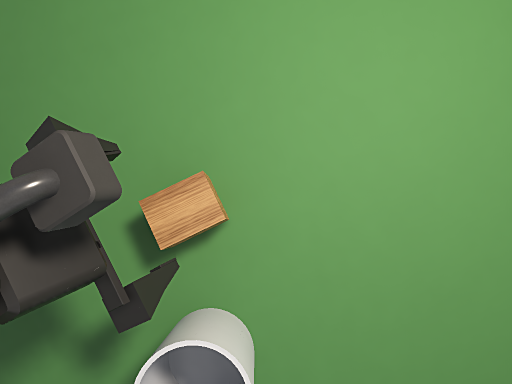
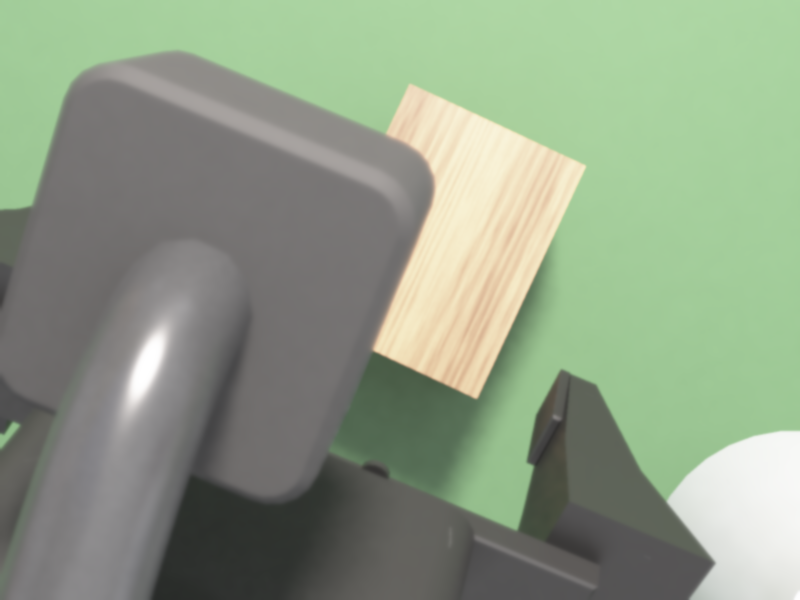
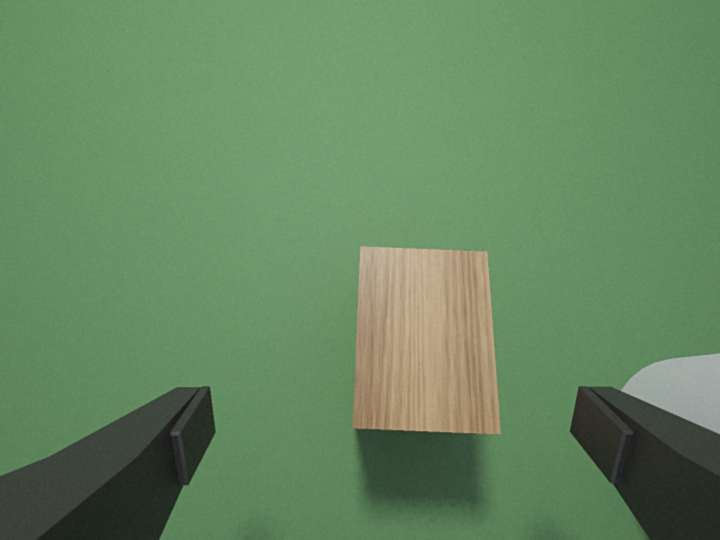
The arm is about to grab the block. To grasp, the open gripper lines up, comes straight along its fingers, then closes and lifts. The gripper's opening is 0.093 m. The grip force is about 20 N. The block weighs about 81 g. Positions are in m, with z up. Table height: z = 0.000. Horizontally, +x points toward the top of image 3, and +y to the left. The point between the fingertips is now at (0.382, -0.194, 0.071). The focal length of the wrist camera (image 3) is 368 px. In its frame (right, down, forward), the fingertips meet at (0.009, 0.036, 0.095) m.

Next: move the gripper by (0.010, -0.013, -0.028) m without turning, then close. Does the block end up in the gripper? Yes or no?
Yes
